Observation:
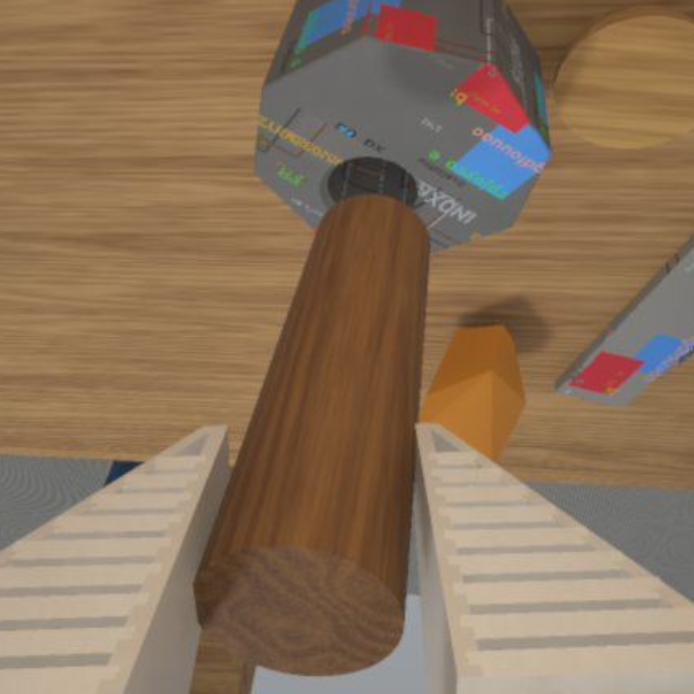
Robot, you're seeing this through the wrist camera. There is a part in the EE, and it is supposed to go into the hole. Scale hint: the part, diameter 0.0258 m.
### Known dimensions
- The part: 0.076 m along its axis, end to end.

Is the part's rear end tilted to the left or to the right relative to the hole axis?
left
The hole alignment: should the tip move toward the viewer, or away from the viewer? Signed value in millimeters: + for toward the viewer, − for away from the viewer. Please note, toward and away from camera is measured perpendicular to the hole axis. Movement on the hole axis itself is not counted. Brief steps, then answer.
Tip at (373, 243), hole at (371, 194)
Gap along the axis ≈ 34.4 mm
Pushed straight in, it lands at (388, 140)
Its miss has a component of 56.2 px toward the viewer
Scale that way ≈ 2.56 px/mm
Offset = 56.2 / 2.56 = 22.0 mm
Final answer: -22.0
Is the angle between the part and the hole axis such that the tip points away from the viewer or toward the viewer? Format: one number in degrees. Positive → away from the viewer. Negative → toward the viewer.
16
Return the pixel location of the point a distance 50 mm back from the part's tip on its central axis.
(334, 431)
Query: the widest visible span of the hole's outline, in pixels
92 px
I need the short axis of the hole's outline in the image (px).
62 px
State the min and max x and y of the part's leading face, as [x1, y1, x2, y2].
[316, 194, 430, 289]
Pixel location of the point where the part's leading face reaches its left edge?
(316, 234)
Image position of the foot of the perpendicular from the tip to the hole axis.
(355, 297)
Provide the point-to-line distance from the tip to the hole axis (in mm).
22.1 mm
